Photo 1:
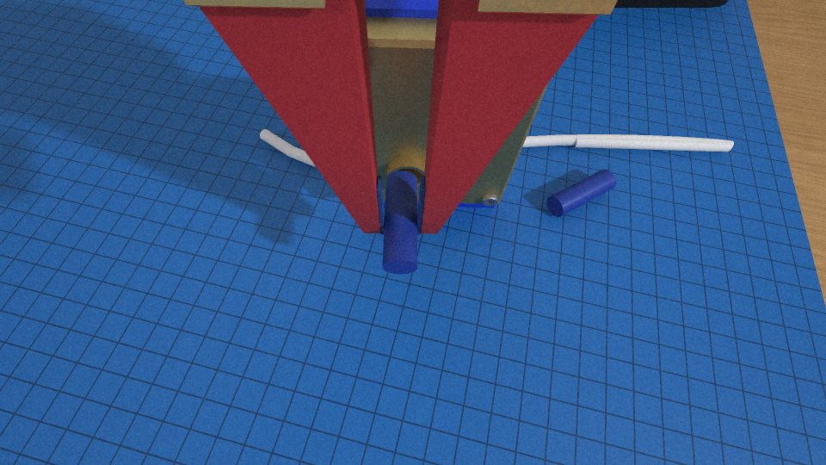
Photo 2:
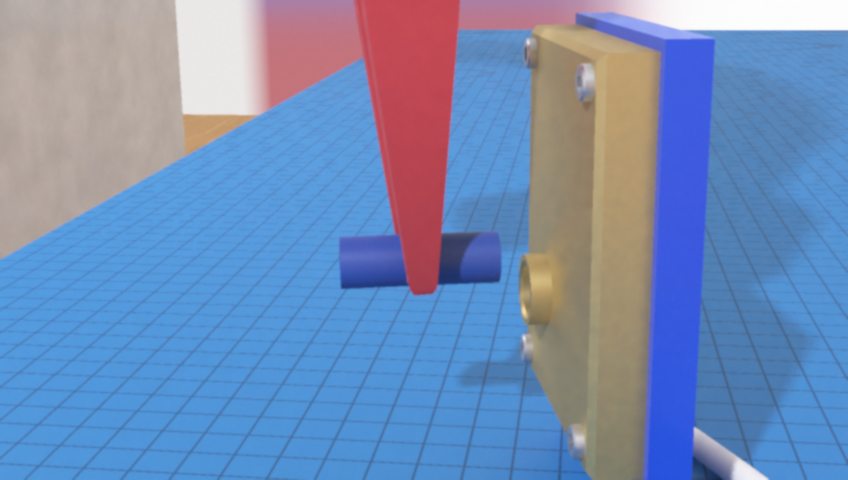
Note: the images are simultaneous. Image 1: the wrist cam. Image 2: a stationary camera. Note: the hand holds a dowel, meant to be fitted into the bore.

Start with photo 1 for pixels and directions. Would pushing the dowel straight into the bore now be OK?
Not yet. Move the dowel 2.0 mm right and 6.8 mm away from the camera. Then guide it straight in.
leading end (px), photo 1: (401, 180)
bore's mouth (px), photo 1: (407, 178)
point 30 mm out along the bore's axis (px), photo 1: (406, 252)
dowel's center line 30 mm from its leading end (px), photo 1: (400, 258)
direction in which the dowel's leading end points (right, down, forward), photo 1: [0.00, -0.88, 0.47]
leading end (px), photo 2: (497, 256)
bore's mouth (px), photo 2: (524, 289)
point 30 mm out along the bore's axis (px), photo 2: (382, 295)
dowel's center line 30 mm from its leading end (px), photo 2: (354, 262)
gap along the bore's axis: 5.5 mm
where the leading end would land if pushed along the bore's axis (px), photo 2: (523, 255)
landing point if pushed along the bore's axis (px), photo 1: (402, 167)
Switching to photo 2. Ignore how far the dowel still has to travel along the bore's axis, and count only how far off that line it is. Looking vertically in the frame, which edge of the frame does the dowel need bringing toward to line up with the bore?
The bottom edge
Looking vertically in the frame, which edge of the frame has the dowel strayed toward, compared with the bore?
The top edge
